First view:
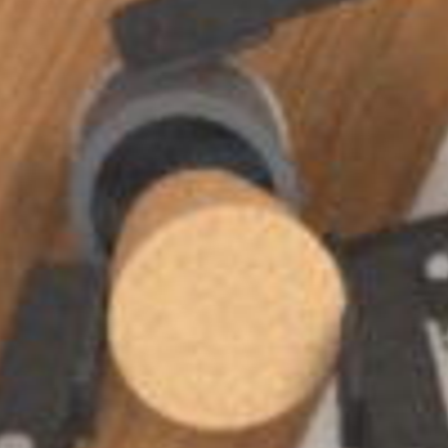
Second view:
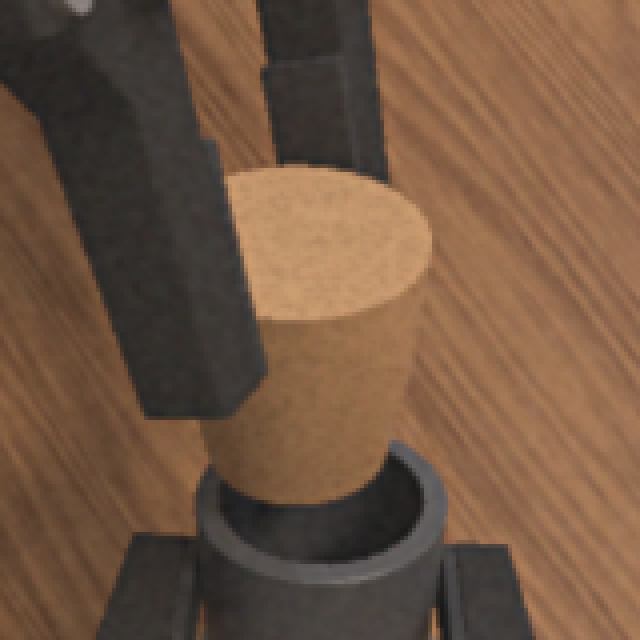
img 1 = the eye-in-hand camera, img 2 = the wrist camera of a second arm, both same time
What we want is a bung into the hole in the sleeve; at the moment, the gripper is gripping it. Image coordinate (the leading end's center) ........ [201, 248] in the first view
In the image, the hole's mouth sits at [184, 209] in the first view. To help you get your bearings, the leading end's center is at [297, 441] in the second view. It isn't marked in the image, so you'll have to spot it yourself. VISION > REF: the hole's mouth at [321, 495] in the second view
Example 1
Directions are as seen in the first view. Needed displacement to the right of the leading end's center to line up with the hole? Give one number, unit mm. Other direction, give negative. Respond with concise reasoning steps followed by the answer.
Leading end at [201, 248], hole at [184, 209]
Gap along the axis ≈ 11.1 mm
Pushed straight in, it lands at [198, 226]
Its miss has a component of 12.6 px to the right
Scale that way ≈ 5.67 px/mm
Offset = 12.6 / 5.67 = 2.2 mm
=> -2.2
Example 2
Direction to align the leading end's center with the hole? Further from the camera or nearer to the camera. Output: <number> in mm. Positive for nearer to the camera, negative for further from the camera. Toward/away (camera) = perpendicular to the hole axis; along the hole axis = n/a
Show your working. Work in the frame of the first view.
The first view: leading end at [201, 248], hole at [184, 209]
The second view: leading end at [297, 441], hole at [321, 495]
Let g be the gap along the axis, d the offset away from the first view's camera, and s the offset to the right in the first view
s ≈ 2.2 mm
In the first view it looks 6.7 mm out along the axis: 0.32 g + 0.95 d - 0.02 s = 6.7
In the second view it looks 7.9 mm out along the axis: 0.78 g + 0.17 d - 0.6 s = 7.9
Solving: g = 11.1 mm, d = 3.4 mm
=> 3.4
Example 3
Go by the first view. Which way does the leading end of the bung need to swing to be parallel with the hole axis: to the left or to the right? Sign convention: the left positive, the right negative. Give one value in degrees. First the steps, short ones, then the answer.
Leading end at [201, 248]
30 mm back along its center line: [226, 314]
If it were straight, that would be at [208, 320]
The difference has a component of 18.7 px to the right
At about 6.8 px/mm, that's 18.7 / 6.8 = 2.8 mm
Its back end leans asin(2.8 / 30) = 5° that way, so its leading end points to the left
=> -5
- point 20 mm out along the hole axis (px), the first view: [187, 249]
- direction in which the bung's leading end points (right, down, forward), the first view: [-0.17, -0.47, 0.87]
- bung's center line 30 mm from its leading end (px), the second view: [295, 259]
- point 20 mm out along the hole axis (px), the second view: [323, 385]
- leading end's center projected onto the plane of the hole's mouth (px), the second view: [297, 499]
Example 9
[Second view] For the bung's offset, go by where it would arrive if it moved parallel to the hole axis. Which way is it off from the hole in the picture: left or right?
Left
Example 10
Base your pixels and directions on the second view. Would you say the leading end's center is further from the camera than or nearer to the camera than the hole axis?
nearer
